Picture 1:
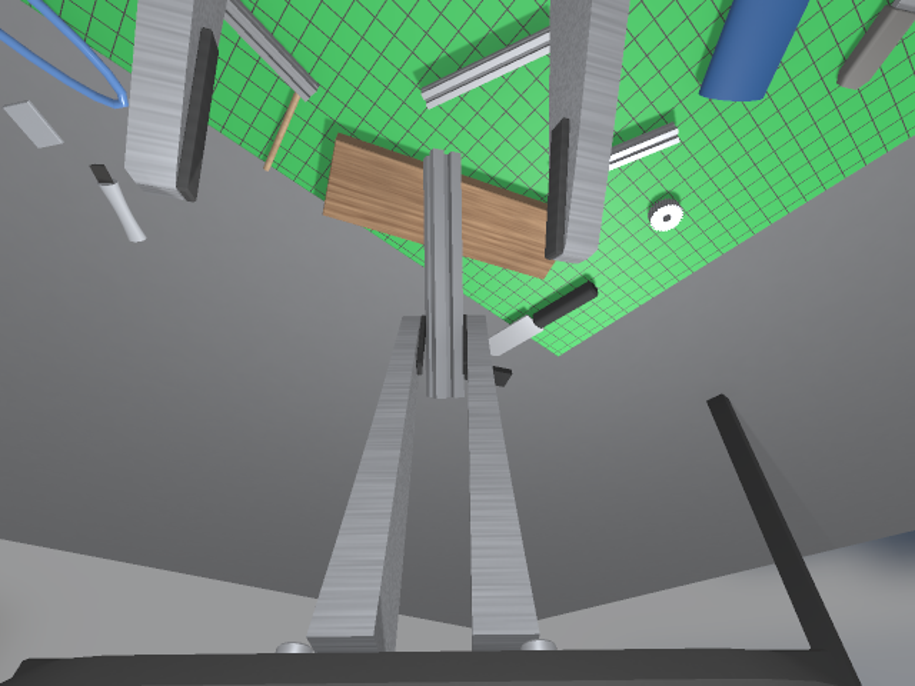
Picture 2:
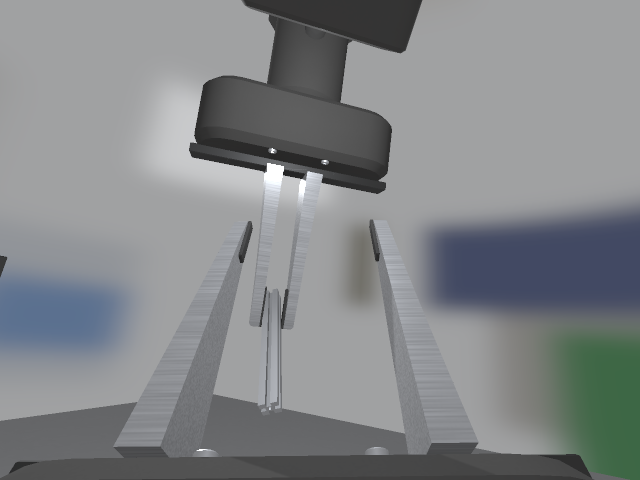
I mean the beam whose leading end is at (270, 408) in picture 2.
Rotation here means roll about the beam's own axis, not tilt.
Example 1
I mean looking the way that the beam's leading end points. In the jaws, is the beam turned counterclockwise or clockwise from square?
Clockwise

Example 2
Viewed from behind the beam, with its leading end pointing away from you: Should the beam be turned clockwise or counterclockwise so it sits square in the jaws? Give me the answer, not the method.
Counterclockwise

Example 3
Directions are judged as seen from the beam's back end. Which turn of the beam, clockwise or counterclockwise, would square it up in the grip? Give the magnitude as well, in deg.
Counterclockwise, 25°

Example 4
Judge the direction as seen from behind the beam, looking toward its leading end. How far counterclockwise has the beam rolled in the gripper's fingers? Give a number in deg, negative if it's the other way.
-25
